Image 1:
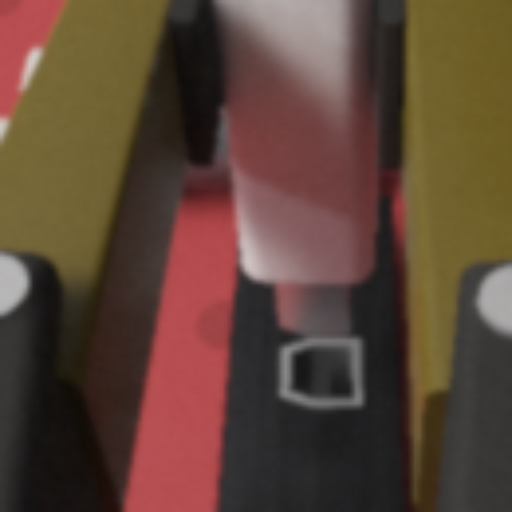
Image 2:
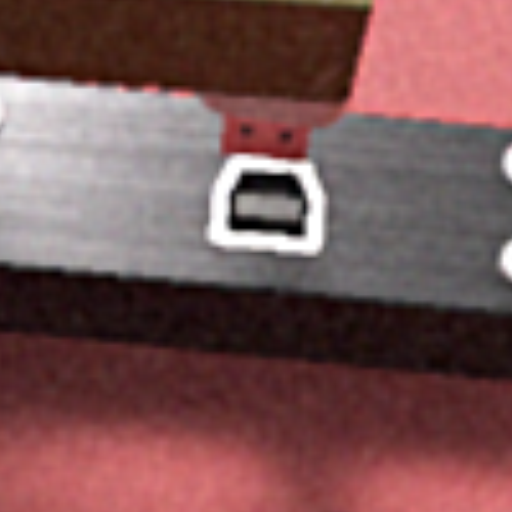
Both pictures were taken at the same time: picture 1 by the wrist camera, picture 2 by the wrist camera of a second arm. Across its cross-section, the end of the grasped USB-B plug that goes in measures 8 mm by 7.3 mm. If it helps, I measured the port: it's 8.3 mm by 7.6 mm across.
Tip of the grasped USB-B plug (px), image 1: (315, 308)
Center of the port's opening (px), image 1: (321, 371)
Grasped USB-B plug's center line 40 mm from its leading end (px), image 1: (299, 16)
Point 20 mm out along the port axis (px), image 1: (314, 265)
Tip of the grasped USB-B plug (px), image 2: (266, 128)
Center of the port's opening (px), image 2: (268, 202)
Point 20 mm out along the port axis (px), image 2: (284, 99)
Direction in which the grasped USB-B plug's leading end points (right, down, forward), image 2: [-0.02, 0.53, 0.85]
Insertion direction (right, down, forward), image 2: [-0.02, 0.53, 0.85]
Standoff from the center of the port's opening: 14.1 mm
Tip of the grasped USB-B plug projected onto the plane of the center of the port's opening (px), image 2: (255, 200)
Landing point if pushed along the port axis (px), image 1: (320, 380)
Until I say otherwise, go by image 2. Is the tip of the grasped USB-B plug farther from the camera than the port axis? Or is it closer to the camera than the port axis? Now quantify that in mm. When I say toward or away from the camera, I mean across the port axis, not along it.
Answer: 0.0 mm
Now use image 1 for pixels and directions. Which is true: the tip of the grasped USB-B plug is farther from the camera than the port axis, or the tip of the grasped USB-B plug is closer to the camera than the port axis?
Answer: Closer
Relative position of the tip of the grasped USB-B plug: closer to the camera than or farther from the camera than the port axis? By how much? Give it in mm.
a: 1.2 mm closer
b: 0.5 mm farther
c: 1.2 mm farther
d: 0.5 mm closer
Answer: a
